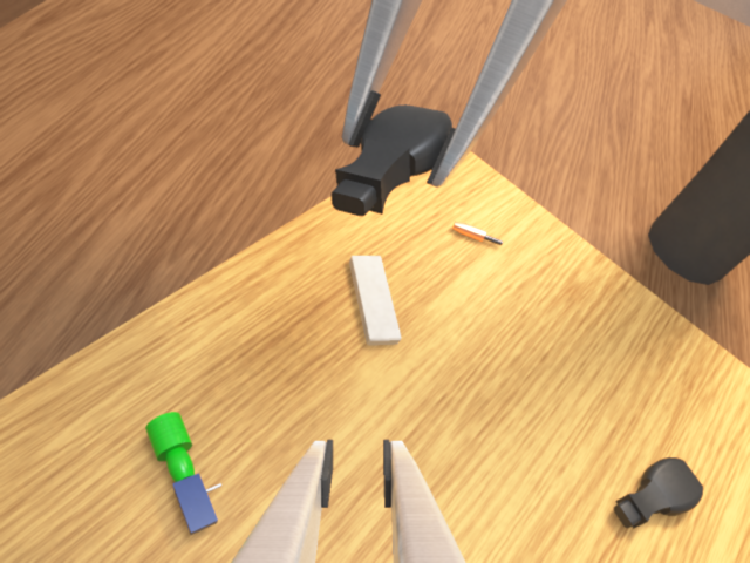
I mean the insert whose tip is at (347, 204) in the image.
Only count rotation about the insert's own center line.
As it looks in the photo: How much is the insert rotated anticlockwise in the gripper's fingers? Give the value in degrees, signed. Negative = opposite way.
15
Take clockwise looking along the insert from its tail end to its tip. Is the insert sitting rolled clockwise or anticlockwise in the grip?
Clockwise
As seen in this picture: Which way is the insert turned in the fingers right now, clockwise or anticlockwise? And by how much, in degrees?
Anticlockwise, 15 degrees
